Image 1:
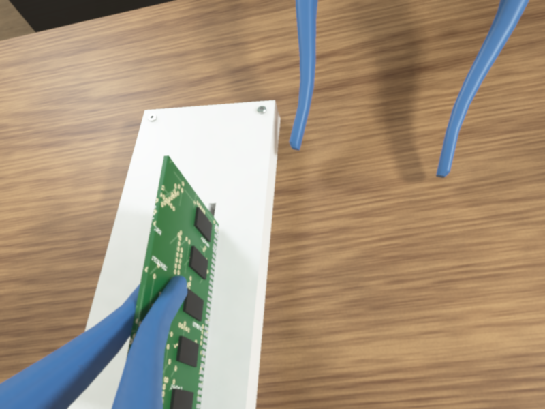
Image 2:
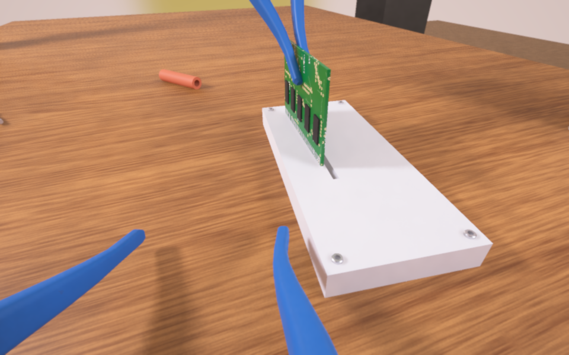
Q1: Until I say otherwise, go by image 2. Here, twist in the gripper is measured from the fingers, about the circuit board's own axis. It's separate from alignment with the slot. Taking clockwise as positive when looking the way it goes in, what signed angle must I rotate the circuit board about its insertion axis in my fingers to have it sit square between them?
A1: -1.8°
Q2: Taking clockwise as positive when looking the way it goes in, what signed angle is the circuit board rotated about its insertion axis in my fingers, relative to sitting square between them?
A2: 1.8°
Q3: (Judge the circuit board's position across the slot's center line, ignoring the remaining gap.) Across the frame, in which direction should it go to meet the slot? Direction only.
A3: right
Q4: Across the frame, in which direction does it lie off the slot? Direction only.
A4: left
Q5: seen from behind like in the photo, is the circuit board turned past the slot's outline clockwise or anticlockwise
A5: anticlockwise
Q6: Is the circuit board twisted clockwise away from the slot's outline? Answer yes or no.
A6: No
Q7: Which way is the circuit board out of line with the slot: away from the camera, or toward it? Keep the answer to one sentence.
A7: It is out of line away from the camera.
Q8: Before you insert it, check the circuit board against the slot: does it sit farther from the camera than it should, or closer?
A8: Farther
